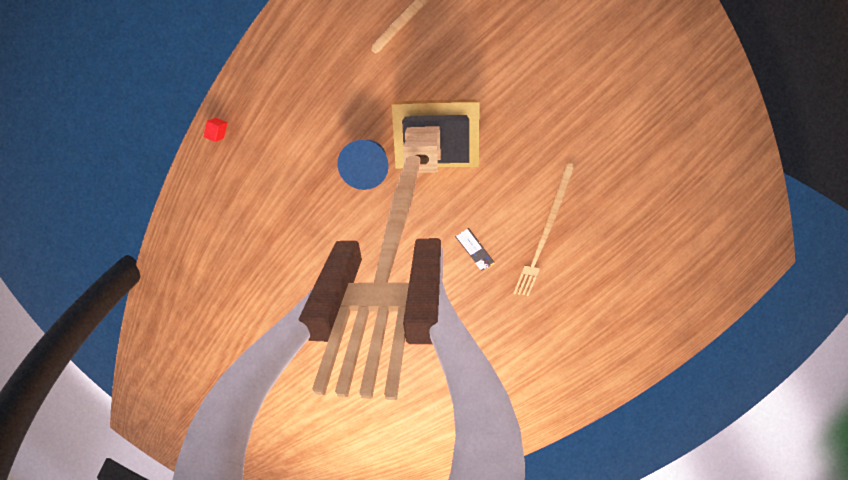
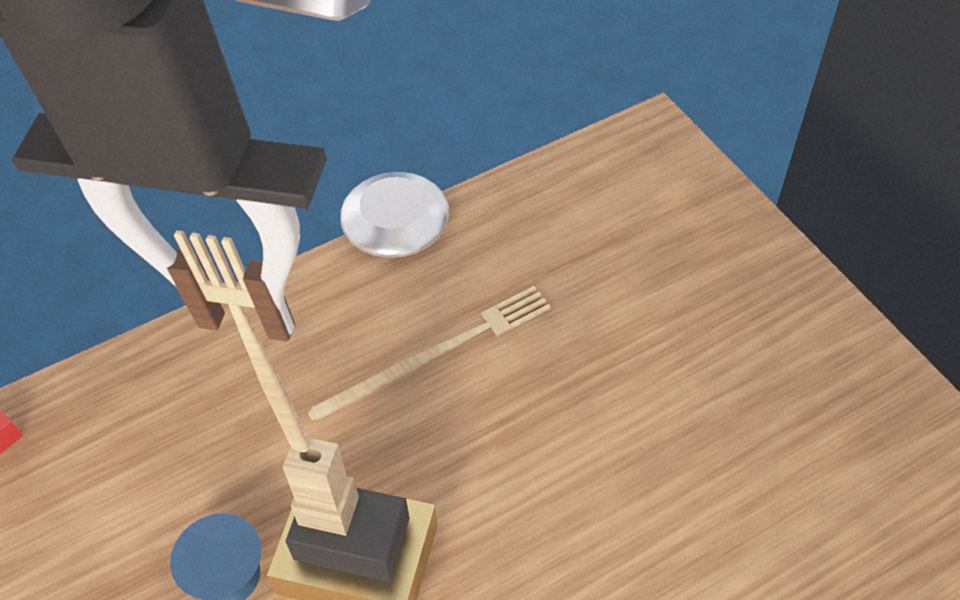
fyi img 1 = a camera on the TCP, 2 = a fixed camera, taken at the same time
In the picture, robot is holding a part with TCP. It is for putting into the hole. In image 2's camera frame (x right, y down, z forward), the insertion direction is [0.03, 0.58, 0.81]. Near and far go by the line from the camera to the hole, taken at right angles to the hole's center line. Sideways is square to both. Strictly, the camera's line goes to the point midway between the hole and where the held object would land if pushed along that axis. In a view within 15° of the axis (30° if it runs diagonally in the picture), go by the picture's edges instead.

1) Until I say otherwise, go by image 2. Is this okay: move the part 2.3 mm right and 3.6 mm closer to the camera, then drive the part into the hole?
No. Tilt the part's back end 2.9° right, pivoting on its leading end. Then make that move, and push it straight in.
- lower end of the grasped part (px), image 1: (413, 158)
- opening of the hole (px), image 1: (420, 159)
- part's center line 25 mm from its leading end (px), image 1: (409, 172)
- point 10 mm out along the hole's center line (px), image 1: (419, 164)
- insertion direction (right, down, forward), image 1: [0.03, -0.48, 0.88]
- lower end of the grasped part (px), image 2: (302, 448)
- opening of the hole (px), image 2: (310, 455)
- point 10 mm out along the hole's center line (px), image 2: (306, 444)
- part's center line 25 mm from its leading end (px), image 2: (290, 422)
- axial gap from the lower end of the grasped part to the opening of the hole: 1.8 mm
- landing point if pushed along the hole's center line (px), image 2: (302, 450)
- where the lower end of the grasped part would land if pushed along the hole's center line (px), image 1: (413, 157)
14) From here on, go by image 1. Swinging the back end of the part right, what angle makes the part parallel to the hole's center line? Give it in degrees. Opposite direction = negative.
0.8
